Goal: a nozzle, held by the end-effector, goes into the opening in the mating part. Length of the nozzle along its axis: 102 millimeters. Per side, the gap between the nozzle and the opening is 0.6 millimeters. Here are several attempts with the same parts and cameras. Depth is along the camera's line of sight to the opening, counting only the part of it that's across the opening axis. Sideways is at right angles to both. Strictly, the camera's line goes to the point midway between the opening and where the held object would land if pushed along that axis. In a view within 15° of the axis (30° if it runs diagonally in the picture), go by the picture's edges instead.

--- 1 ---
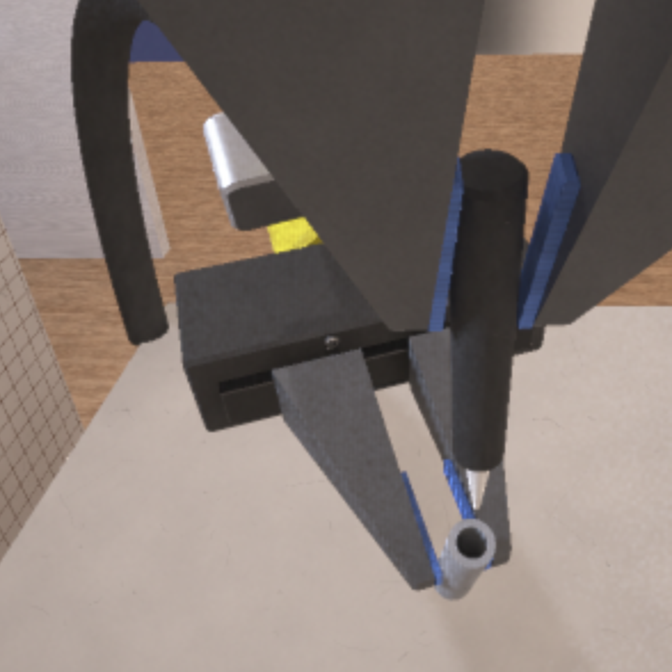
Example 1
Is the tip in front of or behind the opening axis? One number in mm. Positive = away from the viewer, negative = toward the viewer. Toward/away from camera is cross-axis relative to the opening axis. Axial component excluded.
5.6
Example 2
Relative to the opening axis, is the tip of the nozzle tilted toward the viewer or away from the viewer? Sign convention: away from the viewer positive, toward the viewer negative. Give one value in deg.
-5
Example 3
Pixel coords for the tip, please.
(476,507)
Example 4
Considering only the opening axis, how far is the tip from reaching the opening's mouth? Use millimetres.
8.9 mm

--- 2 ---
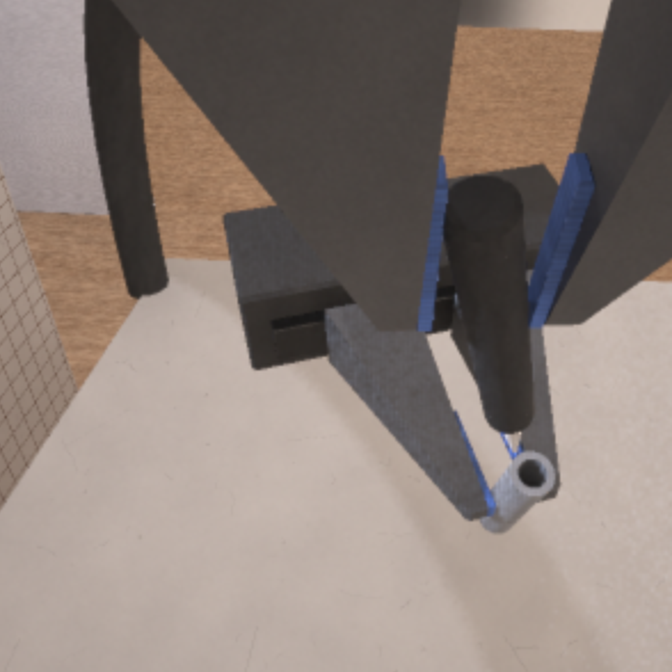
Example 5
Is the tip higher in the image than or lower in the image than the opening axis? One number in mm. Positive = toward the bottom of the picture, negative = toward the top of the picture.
-3.7
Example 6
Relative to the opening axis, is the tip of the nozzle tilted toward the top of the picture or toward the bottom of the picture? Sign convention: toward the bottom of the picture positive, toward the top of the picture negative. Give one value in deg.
0
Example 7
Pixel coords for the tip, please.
(514,450)
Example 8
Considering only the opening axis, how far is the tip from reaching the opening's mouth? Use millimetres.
7.3 mm

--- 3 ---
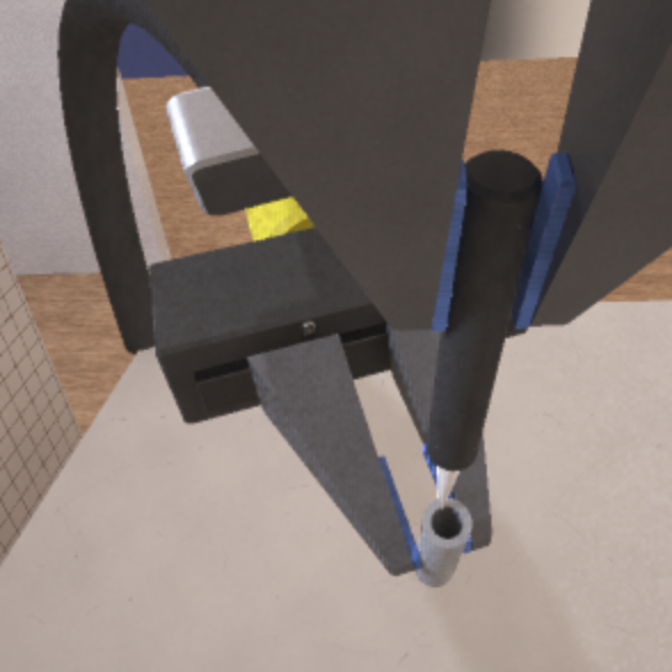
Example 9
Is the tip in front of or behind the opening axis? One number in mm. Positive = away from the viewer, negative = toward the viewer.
3.5
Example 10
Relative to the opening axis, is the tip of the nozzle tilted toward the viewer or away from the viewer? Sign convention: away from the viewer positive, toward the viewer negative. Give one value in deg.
-8
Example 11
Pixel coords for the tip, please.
(441,505)
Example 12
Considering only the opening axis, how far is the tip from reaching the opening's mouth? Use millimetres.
0.2 mm

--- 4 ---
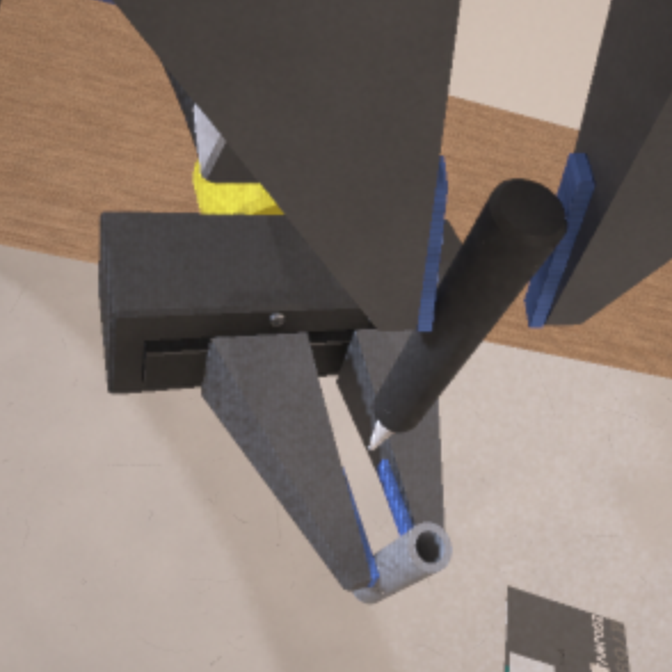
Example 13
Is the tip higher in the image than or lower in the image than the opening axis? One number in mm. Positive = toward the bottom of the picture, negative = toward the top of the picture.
-22.4
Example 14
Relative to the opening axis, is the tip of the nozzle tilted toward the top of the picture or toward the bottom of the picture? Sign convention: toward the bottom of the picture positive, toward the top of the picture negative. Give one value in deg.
-3
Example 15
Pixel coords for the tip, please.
(371,447)
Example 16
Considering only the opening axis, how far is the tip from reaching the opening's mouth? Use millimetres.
2.2 mm

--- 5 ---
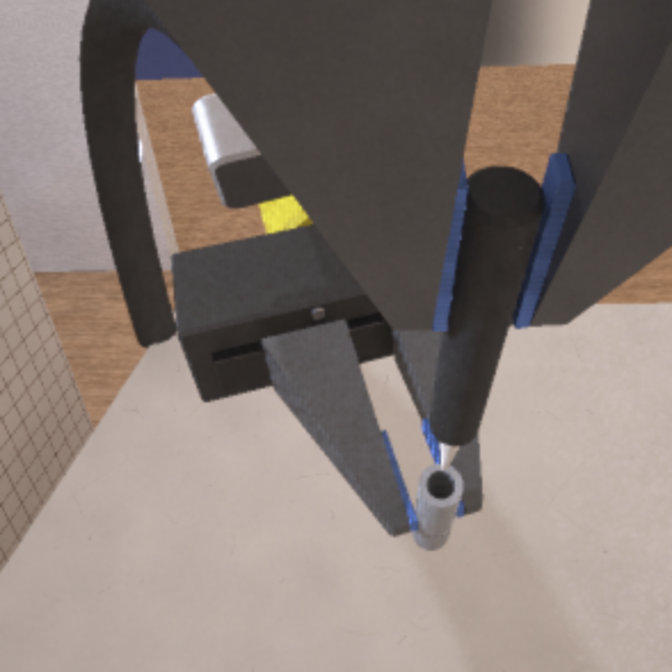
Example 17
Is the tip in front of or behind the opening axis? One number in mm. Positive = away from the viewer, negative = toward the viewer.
0.0
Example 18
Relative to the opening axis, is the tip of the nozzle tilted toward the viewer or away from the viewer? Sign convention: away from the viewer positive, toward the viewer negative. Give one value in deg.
0
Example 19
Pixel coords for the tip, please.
(444,468)
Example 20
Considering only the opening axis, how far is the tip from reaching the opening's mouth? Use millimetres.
12.6 mm
